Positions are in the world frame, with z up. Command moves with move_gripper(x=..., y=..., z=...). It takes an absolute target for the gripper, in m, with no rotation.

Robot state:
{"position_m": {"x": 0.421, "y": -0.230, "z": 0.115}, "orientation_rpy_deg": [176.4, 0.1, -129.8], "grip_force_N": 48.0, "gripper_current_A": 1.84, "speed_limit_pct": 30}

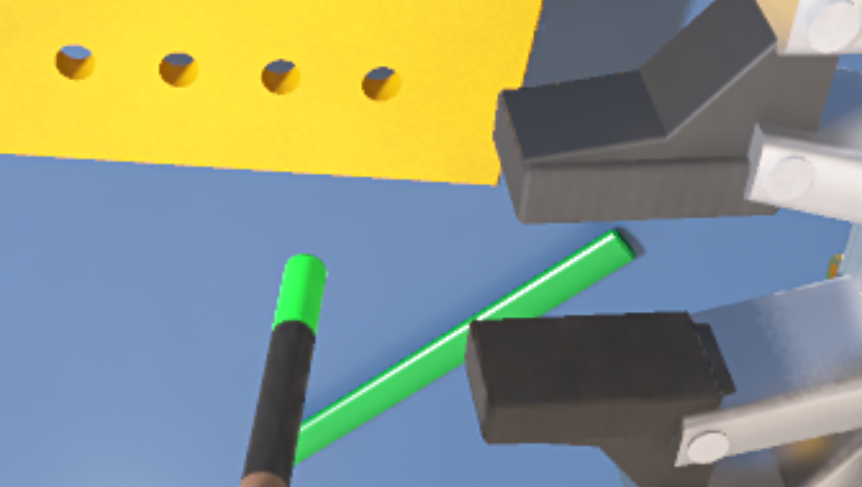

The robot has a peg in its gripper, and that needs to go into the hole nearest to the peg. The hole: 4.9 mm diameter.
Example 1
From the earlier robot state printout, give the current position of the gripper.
{"x": 0.421, "y": -0.230, "z": 0.115}
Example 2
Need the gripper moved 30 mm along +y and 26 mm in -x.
move_gripper(x=0.395, y=-0.200, z=0.115)
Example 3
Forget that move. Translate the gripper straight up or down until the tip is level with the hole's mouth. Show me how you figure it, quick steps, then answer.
Now at {"x": 0.421, "y": -0.230, "z": 0.115}
Move by {"x": 0.000, "y": 0.000, "z": -0.037}
x: 0.421 + 0.000 = 0.421
y: -0.230 + 0.000 = -0.230
z: 0.115 - 0.037 = 0.078
Final answer: move_gripper(x=0.421, y=-0.230, z=0.078)
